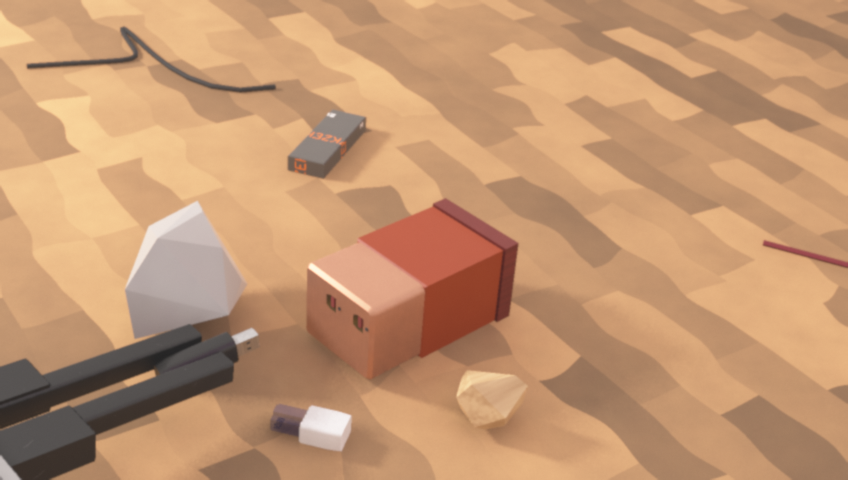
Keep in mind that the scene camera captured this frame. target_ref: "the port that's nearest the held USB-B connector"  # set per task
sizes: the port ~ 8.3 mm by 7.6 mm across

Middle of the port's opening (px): [331, 302]
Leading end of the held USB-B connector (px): [256, 336]
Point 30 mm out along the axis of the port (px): [281, 324]
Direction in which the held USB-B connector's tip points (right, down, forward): [0.84, -0.35, 0.41]
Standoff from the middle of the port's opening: 45 mm
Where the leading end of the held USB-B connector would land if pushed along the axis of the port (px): [331, 302]

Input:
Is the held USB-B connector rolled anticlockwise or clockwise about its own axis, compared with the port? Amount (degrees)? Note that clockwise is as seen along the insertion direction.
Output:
Hard to tell from this view: somewhere between 22 degrees clockwise and 6 degrees anticlockwise. I'd look again from closer, or from another side.

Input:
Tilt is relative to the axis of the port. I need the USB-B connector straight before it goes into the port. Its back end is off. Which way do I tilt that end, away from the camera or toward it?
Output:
Toward the camera.

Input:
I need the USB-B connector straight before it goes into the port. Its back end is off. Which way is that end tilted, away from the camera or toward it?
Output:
Away from the camera.

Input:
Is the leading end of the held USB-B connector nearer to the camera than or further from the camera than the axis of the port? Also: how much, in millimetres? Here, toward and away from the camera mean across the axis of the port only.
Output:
0 mm
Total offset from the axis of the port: 0 mm
